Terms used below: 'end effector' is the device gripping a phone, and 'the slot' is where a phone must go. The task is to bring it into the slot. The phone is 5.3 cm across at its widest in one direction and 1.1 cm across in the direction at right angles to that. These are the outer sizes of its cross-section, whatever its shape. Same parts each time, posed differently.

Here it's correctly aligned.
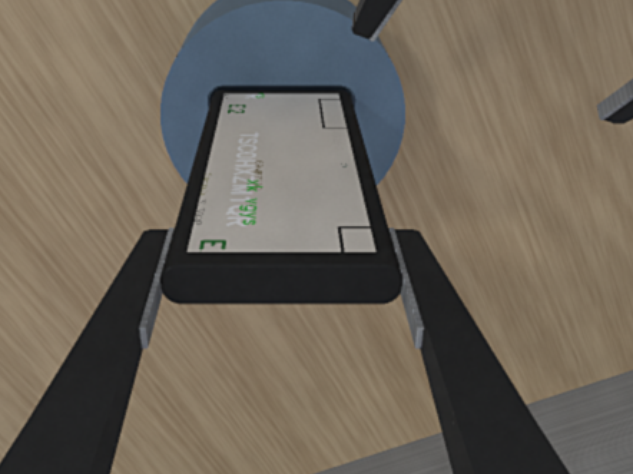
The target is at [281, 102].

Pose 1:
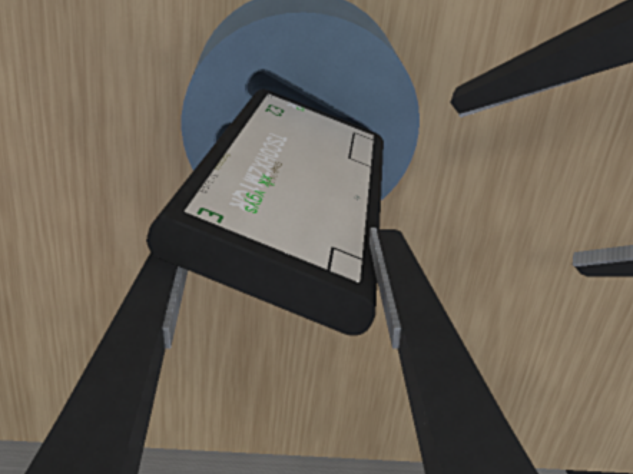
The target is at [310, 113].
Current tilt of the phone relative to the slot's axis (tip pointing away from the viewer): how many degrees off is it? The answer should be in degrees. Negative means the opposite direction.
6
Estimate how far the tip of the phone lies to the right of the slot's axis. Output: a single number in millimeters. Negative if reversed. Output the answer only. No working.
1.9
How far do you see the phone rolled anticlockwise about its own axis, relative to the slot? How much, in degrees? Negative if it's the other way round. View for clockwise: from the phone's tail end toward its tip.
12
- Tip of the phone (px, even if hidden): [317, 123]
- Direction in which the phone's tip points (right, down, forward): [0.17, -0.35, 0.92]
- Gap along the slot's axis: 6.8 mm

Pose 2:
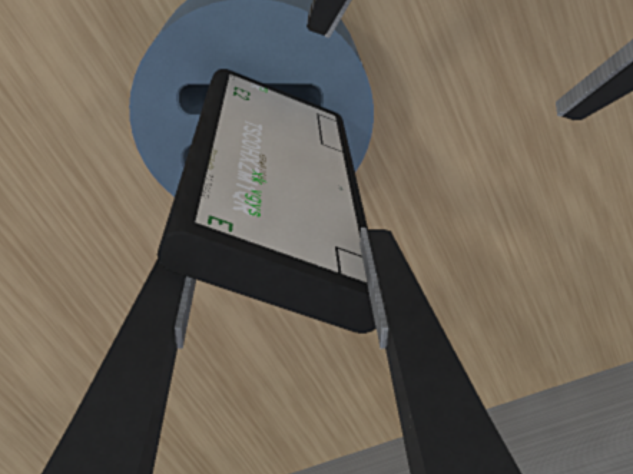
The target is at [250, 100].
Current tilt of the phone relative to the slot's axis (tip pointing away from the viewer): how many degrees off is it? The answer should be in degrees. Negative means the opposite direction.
0
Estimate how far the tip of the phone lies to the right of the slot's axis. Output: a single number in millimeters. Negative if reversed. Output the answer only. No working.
10.5
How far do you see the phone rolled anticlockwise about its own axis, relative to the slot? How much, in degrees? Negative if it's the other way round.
-23
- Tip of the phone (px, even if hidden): [277, 103]
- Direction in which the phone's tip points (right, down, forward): [0.00, -0.43, 0.90]
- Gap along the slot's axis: 1.3 mm

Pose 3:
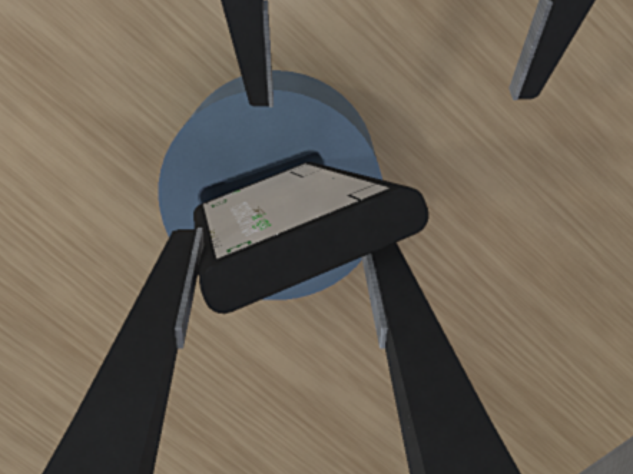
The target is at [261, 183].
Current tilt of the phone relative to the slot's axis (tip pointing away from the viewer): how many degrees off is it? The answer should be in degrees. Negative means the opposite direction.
18
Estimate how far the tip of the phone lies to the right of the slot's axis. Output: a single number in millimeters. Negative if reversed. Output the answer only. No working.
0.1
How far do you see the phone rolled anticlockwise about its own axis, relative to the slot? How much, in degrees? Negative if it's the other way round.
-1
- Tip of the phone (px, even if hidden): [258, 195]
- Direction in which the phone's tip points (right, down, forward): [-0.16, -0.03, 0.99]
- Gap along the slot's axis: 13.3 mm

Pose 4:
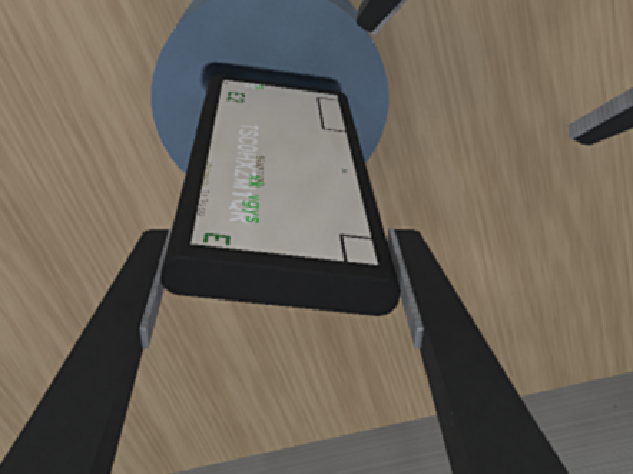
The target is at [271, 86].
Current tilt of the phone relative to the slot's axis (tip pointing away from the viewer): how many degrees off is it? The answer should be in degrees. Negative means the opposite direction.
-2
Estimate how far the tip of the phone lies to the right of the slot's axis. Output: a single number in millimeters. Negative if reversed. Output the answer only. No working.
2.5
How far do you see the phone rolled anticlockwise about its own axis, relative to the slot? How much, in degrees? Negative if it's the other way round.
0
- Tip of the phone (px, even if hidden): [278, 96]
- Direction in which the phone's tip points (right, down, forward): [-0.01, -0.46, 0.89]
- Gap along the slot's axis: 9.8 mm

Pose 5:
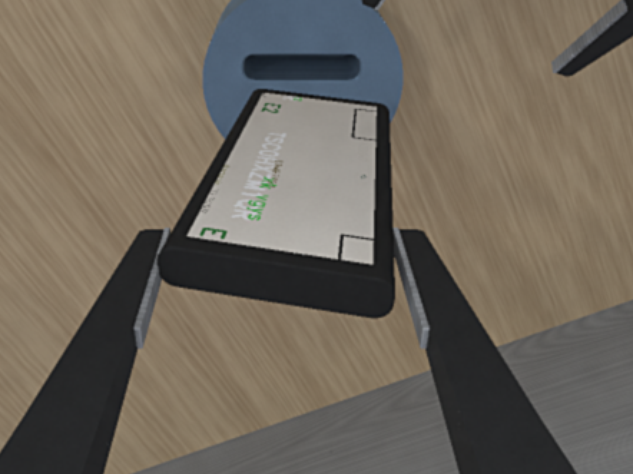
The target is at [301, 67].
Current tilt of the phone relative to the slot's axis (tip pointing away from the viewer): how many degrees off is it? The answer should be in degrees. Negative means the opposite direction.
2
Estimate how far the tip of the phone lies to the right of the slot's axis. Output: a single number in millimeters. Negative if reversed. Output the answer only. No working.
5.0
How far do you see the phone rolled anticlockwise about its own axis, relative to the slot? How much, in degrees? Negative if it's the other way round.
-4
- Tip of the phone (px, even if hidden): [319, 108]
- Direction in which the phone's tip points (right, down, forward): [0.15, -0.41, 0.90]
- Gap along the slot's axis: 56.5 mm

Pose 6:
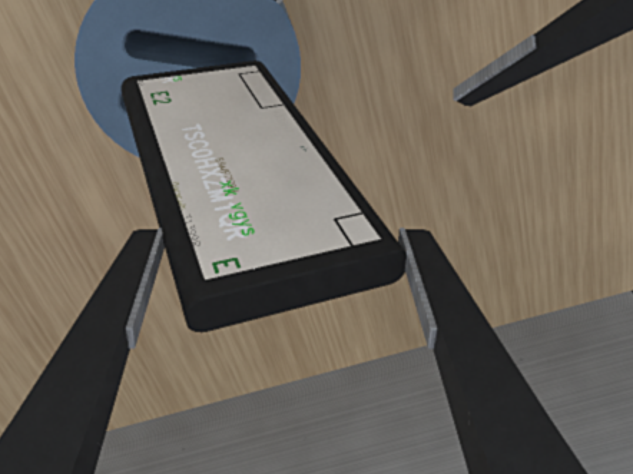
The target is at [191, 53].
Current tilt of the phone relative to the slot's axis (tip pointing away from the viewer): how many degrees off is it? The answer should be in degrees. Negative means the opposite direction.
-3
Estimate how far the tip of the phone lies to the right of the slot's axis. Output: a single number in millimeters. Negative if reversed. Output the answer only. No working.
2.7
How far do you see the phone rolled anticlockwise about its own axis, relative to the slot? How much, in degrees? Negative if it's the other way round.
11
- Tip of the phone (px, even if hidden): [195, 81]
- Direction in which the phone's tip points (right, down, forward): [-0.33, -0.52, 0.79]
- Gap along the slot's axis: 35.8 mm

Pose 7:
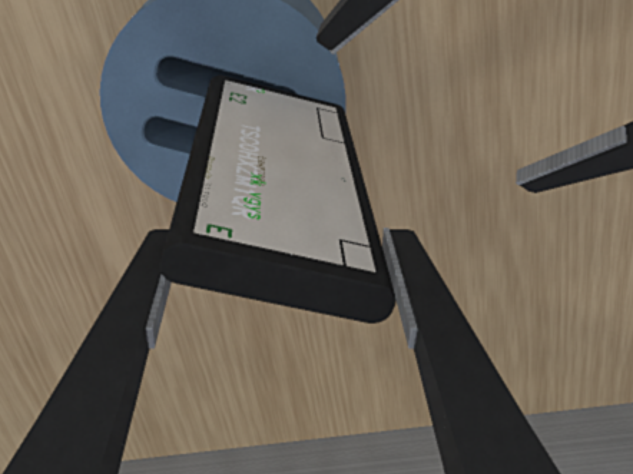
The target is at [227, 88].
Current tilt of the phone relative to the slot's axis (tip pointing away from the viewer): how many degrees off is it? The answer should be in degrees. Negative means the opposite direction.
0
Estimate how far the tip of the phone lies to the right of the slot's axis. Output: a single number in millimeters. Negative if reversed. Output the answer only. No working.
19.3
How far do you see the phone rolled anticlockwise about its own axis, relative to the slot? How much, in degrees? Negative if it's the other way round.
1
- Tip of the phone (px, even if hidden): [277, 102]
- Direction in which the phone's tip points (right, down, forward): [-0.01, -0.44, 0.90]
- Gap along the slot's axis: 1.9 mm
